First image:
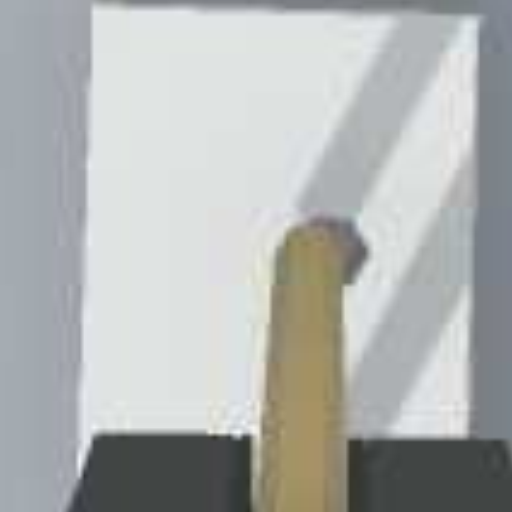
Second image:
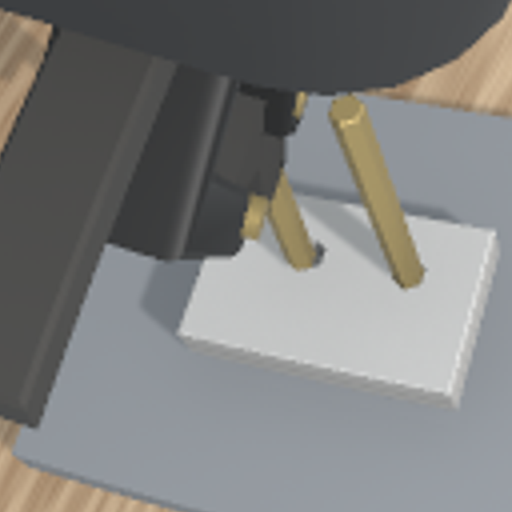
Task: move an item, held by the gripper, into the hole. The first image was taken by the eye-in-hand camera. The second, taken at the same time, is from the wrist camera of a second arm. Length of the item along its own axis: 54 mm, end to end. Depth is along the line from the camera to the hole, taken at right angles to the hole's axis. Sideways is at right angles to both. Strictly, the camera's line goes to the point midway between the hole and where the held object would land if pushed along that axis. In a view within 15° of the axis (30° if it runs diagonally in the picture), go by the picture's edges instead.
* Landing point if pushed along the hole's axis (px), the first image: (308, 245)
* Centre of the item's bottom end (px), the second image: (301, 258)
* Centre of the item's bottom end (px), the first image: (308, 253)
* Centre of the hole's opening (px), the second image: (309, 254)
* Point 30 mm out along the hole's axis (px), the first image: (332, 440)
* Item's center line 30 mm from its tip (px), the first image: (301, 480)
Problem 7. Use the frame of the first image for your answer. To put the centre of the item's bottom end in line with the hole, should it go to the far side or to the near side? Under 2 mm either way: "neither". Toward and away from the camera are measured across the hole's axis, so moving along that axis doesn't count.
neither
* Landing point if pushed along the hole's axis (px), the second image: (303, 262)
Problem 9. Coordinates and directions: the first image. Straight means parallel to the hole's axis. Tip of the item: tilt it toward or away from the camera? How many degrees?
Away, 4°
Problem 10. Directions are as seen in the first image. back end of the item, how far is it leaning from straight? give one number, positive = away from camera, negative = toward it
+4°
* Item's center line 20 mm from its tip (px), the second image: (277, 199)
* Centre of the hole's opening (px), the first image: (331, 252)
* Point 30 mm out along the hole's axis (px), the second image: (260, 159)
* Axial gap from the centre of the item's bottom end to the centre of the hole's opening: 2 mm
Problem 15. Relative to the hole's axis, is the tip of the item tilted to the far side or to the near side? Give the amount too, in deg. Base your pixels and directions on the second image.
Far side, 2°
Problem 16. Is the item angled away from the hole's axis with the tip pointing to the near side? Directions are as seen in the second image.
No
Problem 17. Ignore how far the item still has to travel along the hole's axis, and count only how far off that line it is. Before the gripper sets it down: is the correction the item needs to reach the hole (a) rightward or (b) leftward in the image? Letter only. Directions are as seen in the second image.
a
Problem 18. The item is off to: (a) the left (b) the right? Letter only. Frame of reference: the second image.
a
